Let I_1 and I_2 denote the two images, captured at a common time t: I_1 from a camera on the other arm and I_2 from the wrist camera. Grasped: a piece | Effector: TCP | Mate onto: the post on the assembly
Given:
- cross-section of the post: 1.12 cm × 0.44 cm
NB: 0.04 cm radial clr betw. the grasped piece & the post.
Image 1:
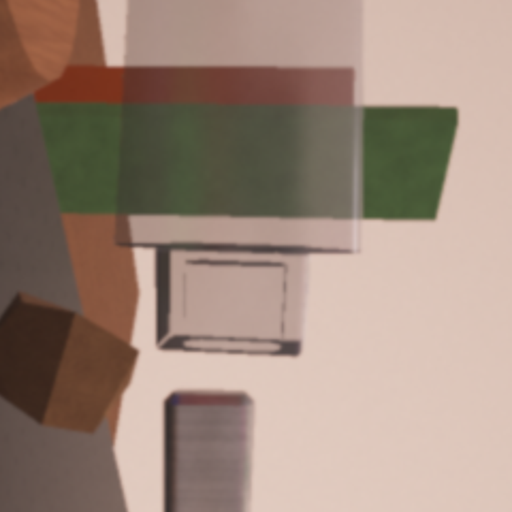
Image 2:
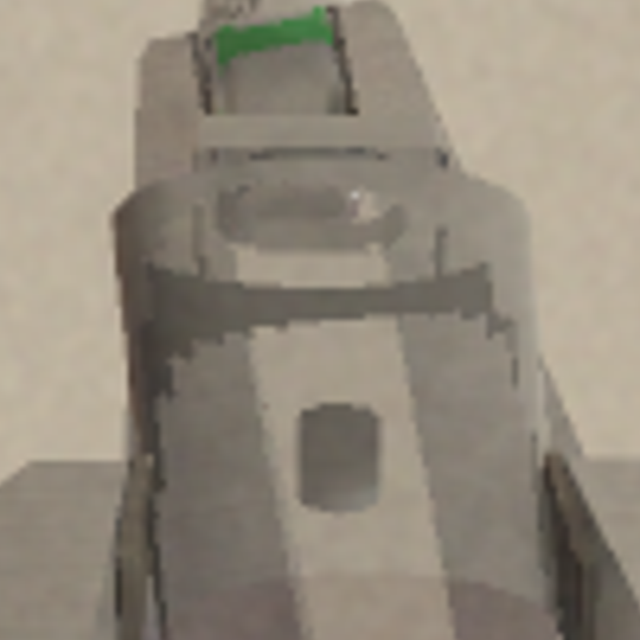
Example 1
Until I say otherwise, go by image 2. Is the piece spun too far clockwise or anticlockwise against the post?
clockwise
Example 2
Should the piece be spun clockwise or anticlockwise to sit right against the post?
anticlockwise
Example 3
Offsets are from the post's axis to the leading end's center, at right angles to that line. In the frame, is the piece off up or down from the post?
up
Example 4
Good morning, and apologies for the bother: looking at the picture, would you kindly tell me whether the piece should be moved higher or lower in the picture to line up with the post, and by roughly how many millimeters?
Lower, by 3.2 mm
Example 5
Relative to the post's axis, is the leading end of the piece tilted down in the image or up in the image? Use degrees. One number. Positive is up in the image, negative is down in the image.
0
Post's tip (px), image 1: (209,391)
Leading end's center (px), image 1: (232,345)
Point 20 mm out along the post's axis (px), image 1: (213,216)
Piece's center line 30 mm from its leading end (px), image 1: (241,65)
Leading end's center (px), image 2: (318,185)
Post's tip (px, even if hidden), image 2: (287,211)
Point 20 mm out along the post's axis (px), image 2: (290,281)
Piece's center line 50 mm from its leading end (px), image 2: (337,390)
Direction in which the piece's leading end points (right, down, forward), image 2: [-0.03, -0.29, 0.96]
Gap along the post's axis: 5.1 mm
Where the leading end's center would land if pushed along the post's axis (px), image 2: (316,170)
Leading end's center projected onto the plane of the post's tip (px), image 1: (231,386)
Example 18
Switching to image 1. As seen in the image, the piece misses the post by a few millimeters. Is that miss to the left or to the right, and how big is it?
To the right, 2.6 mm
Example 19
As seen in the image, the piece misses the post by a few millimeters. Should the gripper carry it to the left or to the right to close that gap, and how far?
To the left, 2.6 mm
